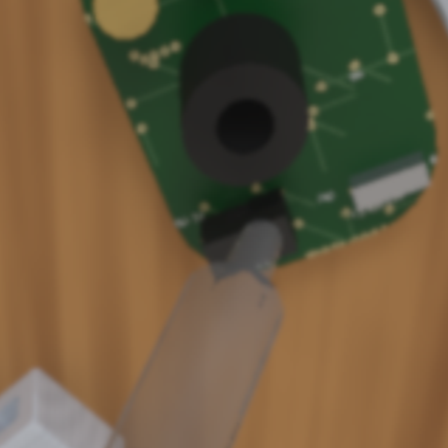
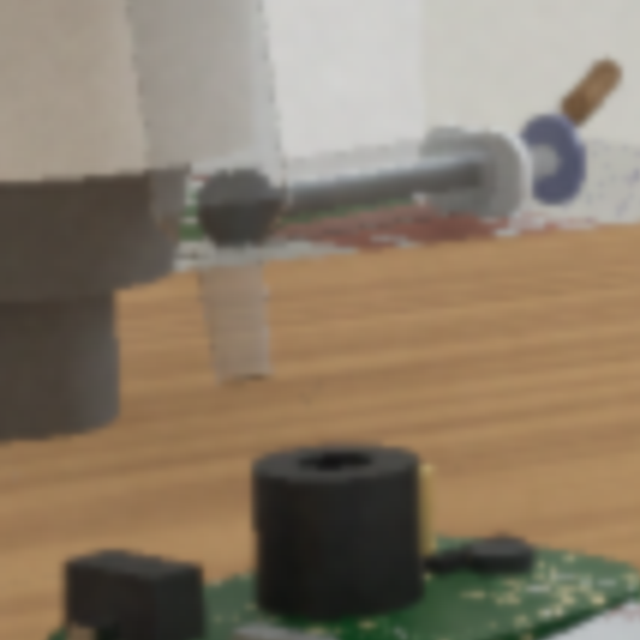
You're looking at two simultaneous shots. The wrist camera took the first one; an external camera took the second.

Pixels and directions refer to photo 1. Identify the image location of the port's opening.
(245, 127)
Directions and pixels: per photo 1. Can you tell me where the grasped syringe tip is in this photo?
(262, 239)
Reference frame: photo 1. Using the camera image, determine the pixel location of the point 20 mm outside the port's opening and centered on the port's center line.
(255, 229)
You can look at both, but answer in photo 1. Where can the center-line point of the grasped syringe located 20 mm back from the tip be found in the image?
(216, 342)
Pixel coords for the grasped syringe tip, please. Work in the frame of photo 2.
(244, 379)
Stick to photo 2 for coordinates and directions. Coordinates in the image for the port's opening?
(335, 461)
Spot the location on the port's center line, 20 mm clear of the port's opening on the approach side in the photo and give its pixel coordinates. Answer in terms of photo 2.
(328, 223)
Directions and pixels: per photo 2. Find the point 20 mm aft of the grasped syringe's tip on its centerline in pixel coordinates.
(212, 138)
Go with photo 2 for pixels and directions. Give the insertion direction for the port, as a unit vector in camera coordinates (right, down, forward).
[0.02, 0.99, 0.11]
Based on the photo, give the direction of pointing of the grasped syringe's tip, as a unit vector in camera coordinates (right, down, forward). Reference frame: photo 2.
[0.15, 0.98, -0.15]
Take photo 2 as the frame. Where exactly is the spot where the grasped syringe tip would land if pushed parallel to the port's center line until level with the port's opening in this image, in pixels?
(247, 478)
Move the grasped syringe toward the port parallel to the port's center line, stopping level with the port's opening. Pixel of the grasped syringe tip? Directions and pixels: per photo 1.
(257, 198)
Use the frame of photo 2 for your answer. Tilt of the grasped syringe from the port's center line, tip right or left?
Right
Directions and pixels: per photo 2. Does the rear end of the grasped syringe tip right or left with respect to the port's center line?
Left
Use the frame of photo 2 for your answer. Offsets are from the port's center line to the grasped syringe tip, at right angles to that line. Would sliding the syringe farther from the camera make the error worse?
No
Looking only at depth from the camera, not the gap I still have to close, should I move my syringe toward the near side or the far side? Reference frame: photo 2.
Toward the far side.
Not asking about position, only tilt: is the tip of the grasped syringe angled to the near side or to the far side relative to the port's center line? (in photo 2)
Near side
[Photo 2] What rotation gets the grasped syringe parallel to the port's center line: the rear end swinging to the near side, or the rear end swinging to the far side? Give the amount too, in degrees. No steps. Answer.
16° to the near side
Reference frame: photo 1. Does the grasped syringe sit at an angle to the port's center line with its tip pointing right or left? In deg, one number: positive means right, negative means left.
17
